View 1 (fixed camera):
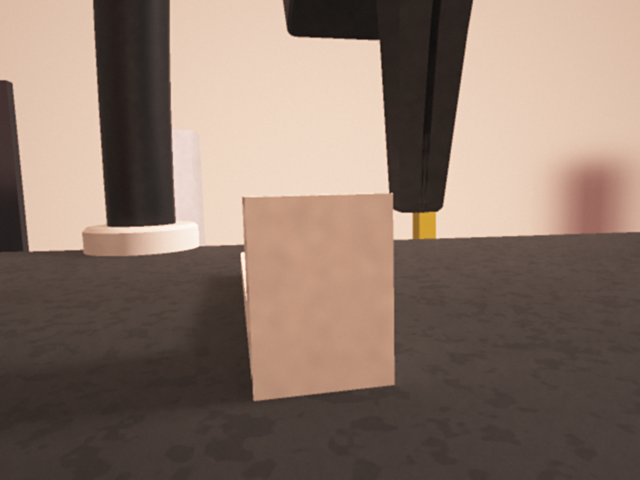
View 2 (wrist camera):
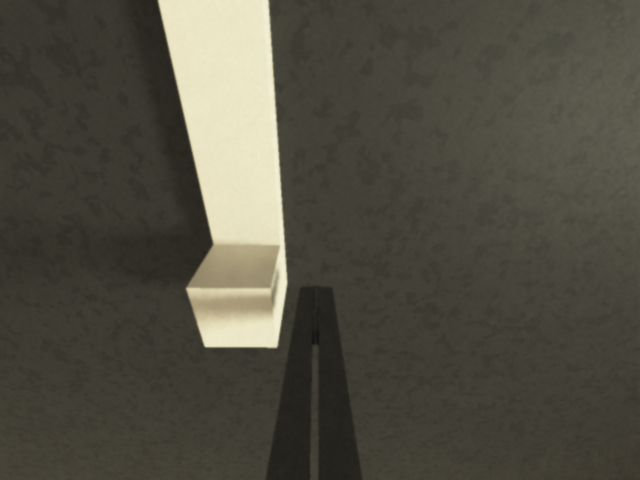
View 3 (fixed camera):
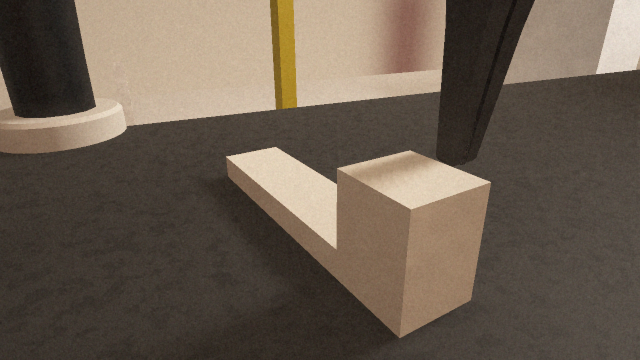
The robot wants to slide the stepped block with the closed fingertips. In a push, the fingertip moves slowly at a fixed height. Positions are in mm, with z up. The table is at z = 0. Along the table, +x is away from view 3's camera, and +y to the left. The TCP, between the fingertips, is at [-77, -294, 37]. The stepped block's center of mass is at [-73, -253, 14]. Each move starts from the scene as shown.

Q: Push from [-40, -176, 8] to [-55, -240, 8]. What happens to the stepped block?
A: It slides, and turns clockwise by about 20° (seen from above).

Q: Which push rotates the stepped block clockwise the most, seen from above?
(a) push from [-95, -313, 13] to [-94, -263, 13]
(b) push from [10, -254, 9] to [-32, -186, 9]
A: (a)

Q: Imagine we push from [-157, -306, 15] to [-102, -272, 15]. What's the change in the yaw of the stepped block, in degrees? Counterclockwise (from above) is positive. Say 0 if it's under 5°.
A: 0

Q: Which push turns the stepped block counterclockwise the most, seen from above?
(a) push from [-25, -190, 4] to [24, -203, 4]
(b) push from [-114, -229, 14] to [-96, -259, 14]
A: (b)

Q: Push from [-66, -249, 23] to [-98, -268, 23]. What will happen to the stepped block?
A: It slides along with almost no turn.

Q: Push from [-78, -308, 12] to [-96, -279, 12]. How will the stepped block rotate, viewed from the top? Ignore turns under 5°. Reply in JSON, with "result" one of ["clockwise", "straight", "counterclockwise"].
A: {"result": "clockwise"}

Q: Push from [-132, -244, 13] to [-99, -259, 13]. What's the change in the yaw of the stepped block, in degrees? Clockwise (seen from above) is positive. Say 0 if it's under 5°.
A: -10

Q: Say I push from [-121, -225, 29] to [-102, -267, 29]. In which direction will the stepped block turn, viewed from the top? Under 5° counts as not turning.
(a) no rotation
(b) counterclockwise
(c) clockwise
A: b

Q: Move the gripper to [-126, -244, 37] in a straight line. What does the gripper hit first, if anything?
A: The stepped block

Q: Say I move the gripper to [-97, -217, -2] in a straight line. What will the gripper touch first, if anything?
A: The stepped block
